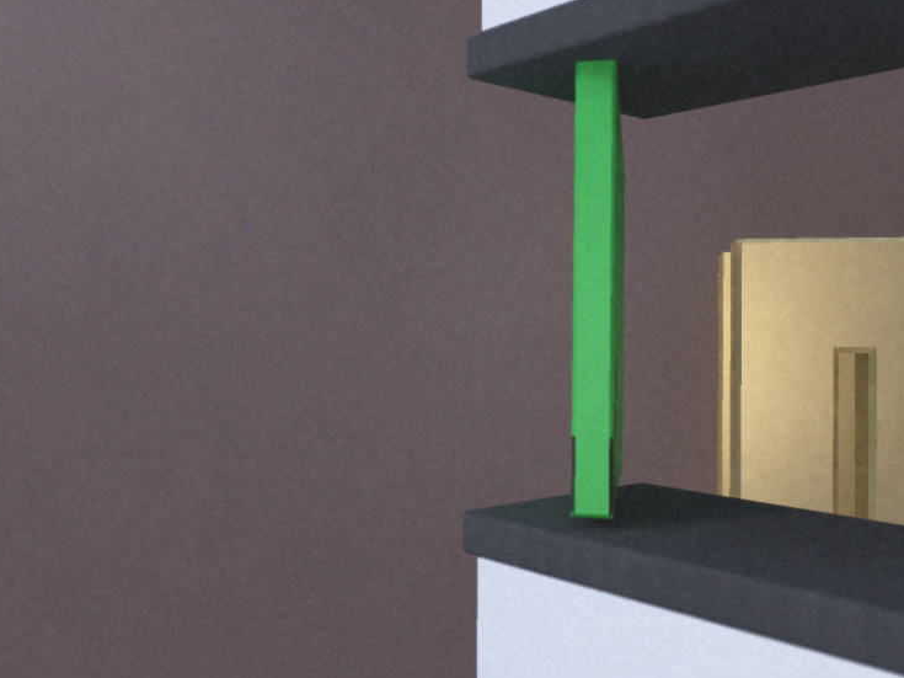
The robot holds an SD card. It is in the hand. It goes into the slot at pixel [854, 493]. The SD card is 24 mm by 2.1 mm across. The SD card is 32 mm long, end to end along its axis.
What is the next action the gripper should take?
Shift the SD card 20.4 mm right and 15.1 mm down in the image. Then push it straight in.
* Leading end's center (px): (611, 318)
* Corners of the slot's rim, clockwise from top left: (839, 353), (869, 353), (869, 636), (839, 633)
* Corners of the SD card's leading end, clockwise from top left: (600, 178), (625, 177), (623, 461), (597, 460)
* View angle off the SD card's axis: 4 degrees
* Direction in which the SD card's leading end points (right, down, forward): [0.23, 0.05, 0.97]
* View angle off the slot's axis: 14 degrees

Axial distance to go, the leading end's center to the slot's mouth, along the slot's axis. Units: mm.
Unclear from nearly end-on: about 0 to 9 mm. A look from the side would help.
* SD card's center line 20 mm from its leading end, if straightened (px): (605, 310)
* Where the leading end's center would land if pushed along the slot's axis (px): (612, 320)
